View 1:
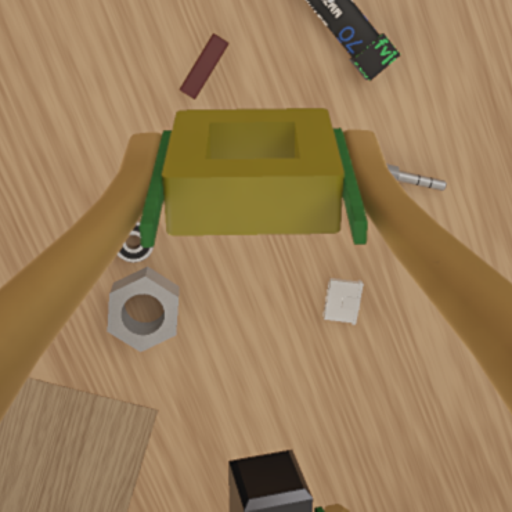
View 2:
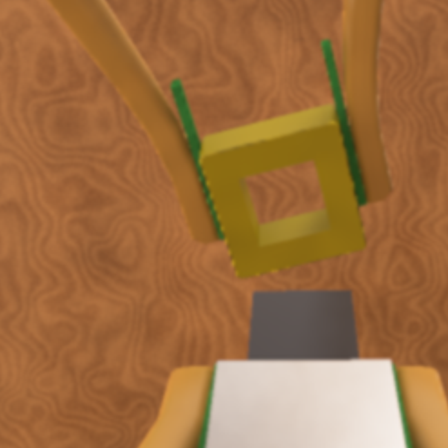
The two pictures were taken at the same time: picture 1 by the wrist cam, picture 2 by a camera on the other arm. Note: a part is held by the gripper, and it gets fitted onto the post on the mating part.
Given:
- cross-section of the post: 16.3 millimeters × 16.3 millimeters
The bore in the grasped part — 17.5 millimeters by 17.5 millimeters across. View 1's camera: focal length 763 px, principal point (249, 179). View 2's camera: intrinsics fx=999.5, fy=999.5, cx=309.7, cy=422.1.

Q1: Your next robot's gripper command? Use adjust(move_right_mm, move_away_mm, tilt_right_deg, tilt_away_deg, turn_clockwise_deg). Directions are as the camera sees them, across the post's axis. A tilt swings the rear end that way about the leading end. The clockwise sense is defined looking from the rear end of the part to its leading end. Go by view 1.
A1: adjust(4.1, -2.6, 1, 4, -14)

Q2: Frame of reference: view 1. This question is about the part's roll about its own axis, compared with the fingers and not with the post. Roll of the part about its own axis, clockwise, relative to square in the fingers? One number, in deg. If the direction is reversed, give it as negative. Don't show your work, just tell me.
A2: 0.0

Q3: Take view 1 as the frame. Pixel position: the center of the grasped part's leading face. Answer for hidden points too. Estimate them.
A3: (253, 194)

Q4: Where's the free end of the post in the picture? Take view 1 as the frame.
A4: (269, 473)

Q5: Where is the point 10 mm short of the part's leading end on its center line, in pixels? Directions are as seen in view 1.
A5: (252, 149)

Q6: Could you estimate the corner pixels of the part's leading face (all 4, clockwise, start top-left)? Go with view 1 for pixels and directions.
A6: (179, 160), (325, 158), (342, 234), (165, 236)

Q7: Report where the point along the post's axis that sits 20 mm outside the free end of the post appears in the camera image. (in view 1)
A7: (270, 405)

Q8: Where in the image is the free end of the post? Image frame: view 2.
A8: (302, 330)

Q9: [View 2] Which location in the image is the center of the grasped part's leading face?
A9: (285, 204)

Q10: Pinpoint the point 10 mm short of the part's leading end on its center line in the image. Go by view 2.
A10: (284, 187)

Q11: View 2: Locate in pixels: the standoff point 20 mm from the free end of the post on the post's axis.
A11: (301, 281)

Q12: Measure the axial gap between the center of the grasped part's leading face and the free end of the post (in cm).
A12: 7.07

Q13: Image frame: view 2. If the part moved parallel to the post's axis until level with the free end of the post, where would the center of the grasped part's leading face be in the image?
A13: (283, 348)

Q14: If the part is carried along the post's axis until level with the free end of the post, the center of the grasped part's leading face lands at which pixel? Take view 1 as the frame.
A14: (252, 465)
